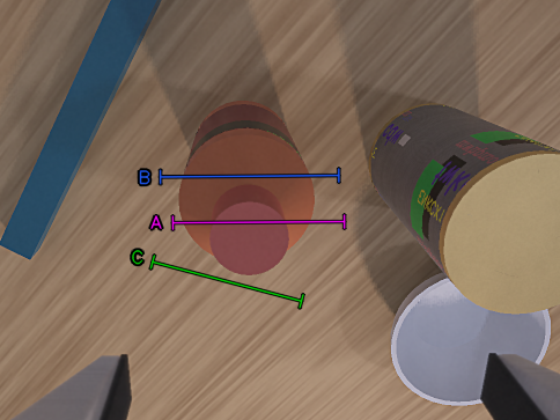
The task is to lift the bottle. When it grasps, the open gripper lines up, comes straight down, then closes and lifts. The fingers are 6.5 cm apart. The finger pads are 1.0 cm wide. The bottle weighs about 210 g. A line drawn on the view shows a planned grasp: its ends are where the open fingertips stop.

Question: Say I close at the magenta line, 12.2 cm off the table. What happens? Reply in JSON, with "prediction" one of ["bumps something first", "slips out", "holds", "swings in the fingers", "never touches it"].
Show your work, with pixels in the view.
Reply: Open fingertips: [172, 222] and [344, 221]
Way in: clear.
The fingers overlap it by 1.6 cm from their tips.
Width at the pads: 2.7 cm
Once gripped, the pads press on it head-on.
Weight: about 210 g
Center of mass: [244, 176], 0.1 cm horizontally from the middle of where it's gripped
The pads can hold that.
Answer: {"prediction": "holds"}
